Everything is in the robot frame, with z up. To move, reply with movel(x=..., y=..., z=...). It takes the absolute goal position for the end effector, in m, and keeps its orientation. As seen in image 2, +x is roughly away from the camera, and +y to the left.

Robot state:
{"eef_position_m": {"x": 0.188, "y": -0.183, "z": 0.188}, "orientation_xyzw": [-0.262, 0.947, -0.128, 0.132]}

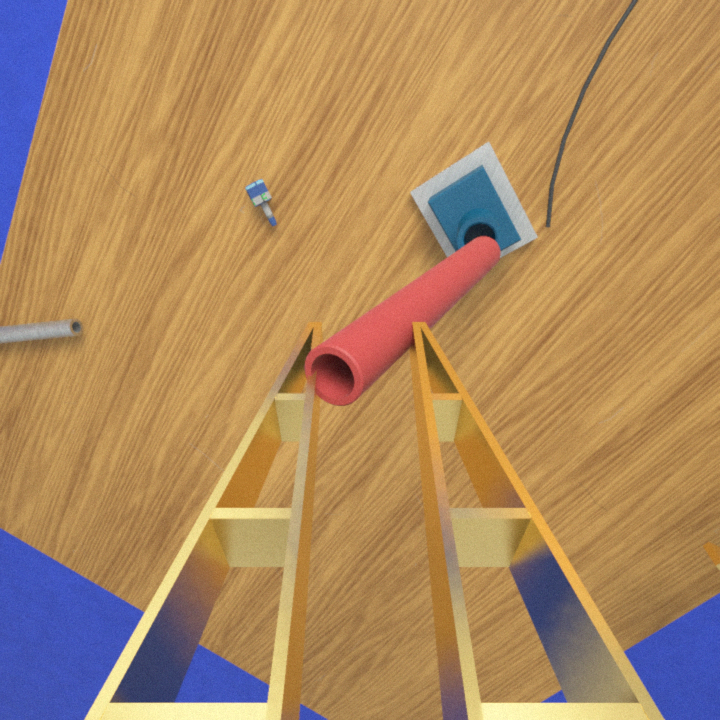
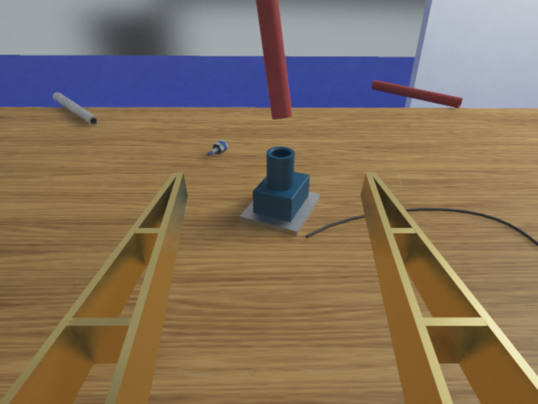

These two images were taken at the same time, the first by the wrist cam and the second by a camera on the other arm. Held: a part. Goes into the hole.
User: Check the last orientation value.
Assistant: [-0.262, 0.947, -0.128, 0.132]

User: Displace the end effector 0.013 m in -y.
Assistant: movel(x=0.188, y=-0.196, z=0.188)
